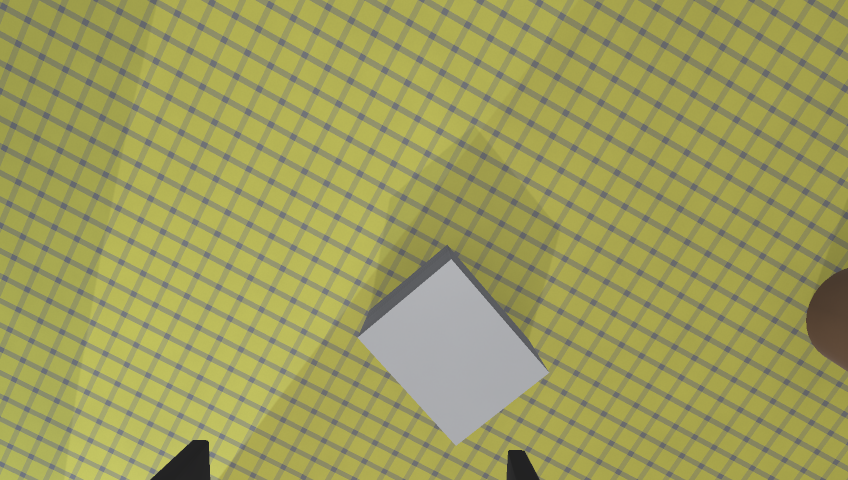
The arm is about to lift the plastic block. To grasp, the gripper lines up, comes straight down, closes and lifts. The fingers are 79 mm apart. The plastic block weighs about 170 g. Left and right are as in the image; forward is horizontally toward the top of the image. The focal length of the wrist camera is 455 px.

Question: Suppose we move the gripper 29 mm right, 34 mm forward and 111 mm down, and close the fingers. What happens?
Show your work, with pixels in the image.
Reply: Open fingertips: (369, 263) and (529, 268)
Their height above the table: 28 mm
Way in: clear.
The fingers overlap it by 17 mm from their tips.
They meet a corner or a slope.
That's too steep for friction to hold.
Answer: It slips out as the fingers close.

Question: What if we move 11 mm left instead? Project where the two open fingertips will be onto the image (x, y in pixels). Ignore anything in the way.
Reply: (169, 469) and (465, 478)

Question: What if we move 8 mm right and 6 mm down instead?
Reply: (249, 455) and (531, 464)

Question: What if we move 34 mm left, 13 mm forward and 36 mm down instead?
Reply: (157, 364) and (388, 372)

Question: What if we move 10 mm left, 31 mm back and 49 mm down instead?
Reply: (250, 462) and (455, 469)

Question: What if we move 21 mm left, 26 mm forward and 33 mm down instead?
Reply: (190, 332) and (428, 339)
